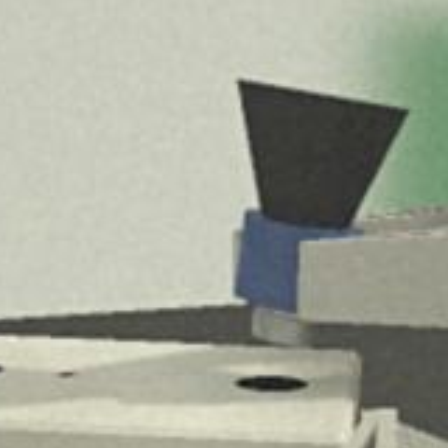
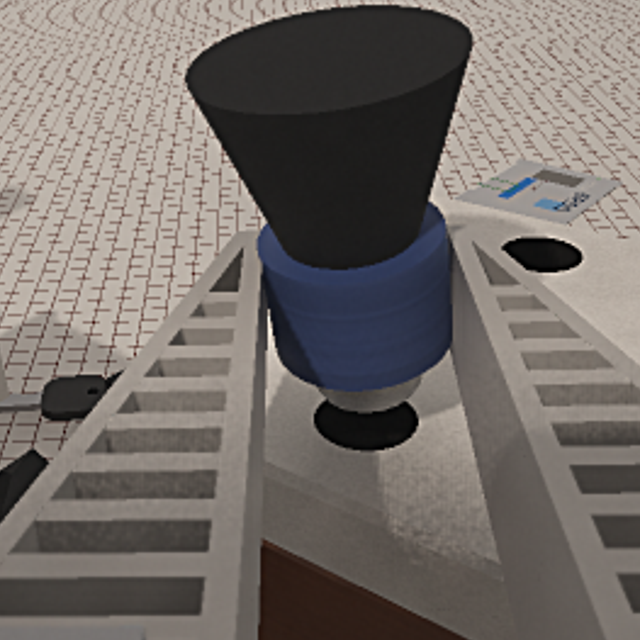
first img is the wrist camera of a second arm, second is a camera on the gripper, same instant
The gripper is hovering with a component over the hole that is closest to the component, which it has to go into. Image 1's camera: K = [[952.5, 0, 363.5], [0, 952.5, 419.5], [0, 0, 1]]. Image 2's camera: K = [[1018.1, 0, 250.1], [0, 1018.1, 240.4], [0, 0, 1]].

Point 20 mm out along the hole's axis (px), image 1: (272, 304)

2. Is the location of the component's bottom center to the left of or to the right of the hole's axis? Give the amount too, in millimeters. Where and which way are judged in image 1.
Right, 3.8 mm

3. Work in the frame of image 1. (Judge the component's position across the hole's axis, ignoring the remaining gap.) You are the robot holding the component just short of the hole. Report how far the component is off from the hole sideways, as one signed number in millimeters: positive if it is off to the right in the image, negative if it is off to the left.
+3.8 mm
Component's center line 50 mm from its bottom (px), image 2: (333, 108)
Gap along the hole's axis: 11.5 mm
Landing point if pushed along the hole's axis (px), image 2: (369, 434)
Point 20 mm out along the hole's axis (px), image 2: (366, 322)
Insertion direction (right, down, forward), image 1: [-0.04, 0.96, 0.27]
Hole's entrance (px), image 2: (365, 418)
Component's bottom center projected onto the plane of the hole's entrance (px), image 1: (286, 381)

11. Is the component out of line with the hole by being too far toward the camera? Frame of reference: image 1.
No

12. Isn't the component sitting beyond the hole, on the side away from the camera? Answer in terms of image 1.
Yes
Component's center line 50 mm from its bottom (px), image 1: (318, 131)

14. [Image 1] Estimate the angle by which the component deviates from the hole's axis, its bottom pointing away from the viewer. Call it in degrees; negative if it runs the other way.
+4

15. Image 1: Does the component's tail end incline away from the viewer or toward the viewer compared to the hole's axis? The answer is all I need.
Toward
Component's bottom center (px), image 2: (369, 378)
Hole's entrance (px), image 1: (271, 383)
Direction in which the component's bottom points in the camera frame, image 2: [0.16, 0.85, 0.50]
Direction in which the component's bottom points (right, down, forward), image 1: [-0.17, 0.94, 0.31]

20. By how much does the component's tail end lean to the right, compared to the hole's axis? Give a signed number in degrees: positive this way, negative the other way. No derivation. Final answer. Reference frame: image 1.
+7
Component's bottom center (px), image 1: (287, 336)
